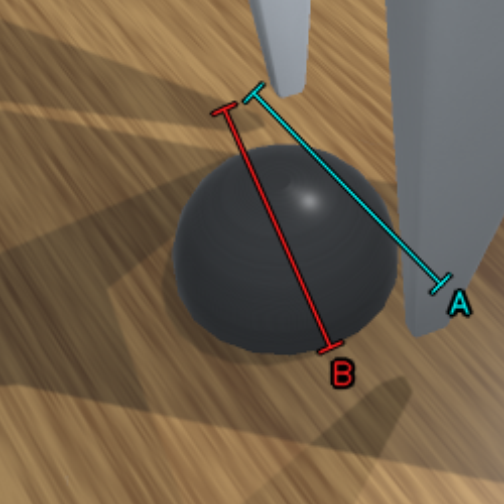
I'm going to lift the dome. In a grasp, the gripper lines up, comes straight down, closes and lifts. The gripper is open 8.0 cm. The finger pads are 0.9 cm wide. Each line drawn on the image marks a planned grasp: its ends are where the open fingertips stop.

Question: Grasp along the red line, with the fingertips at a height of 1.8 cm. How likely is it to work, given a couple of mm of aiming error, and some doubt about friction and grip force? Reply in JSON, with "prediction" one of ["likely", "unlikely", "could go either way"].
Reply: {"prediction": "unlikely"}
